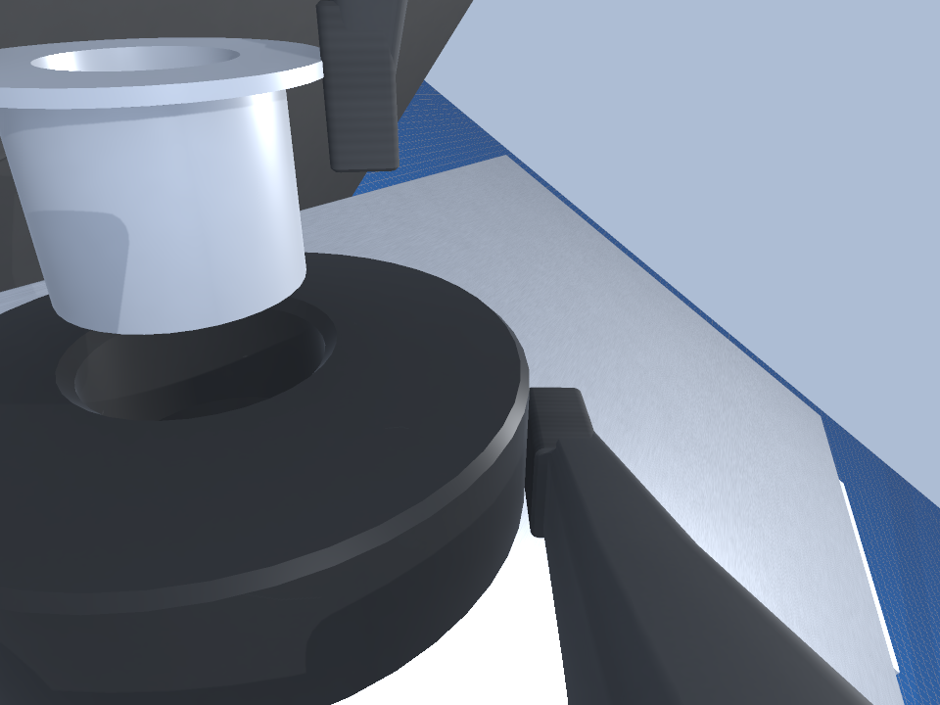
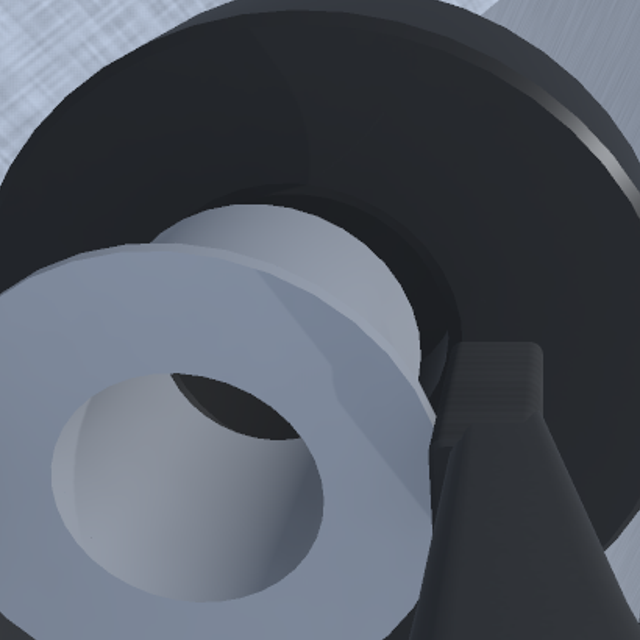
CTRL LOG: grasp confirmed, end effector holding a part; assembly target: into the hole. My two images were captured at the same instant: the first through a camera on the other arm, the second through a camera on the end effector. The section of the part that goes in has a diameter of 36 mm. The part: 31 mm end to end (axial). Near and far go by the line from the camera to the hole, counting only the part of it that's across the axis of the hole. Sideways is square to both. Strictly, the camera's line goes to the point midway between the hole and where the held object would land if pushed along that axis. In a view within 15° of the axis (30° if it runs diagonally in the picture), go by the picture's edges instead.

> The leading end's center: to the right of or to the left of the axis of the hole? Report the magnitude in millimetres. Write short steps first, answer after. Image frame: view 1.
Leading end at (185, 279), hole at (203, 345)
Gap along the axis ≈ 9.9 mm
Pushed straight in, it lands at (197, 336)
Its miss has a component of 4.2 px to the left
Scale that way ≈ 6.8 px/mm
Offset = 4.2 / 6.8 = 0.6 mm
Final answer: 0.6 mm left
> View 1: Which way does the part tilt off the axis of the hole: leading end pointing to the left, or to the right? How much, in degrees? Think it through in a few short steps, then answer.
Leading end at (185, 279)
30 mm back along its center line: (142, 68)
If it were straight, that would be at (141, 68)
The difference has a component of 0.3 px to the right
At about 8.21 px/mm, that's 0.3 / 8.21 = 0.0 mm
Its back end leans asin(0.0 / 30) = 0° that way
Final answer: 0 deg
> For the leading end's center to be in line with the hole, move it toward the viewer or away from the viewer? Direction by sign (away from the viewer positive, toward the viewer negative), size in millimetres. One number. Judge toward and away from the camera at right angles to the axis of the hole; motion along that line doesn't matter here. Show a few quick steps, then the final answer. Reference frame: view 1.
View 1: leading end at (185, 279), hole at (203, 345)
View 2: leading end at (268, 347), hole at (302, 336)
Let g be the gap along the axis, d the offset away from view 1's camera, and s the offset to the right in view 1
s ≈ -0.6 mm
In view 1 it looks 10.3 mm out along the axis: 0.89 g + 0.45 d = 10.3
In view 2 it looks 2.9 mm out along the axis: 0.47 g - 0.62 d - 0.62 s = 2.9
Solving: g = 9.9 mm, d = 3.4 mm
Final answer: -3.4
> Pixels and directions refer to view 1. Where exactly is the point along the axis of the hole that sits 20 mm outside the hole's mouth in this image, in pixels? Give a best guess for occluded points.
(178, 221)
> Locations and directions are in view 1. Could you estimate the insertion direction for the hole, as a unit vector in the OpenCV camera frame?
[0.00, 0.87, 0.49]
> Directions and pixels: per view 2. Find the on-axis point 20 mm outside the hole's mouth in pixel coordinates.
(263, 412)
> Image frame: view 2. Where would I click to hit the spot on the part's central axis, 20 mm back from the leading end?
(222, 432)
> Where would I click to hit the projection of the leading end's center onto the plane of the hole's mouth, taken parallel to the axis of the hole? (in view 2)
(287, 314)
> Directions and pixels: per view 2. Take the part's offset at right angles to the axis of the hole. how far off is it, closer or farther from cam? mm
closer, 1.9 mm
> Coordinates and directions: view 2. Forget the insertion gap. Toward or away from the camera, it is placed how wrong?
Too much toward the camera
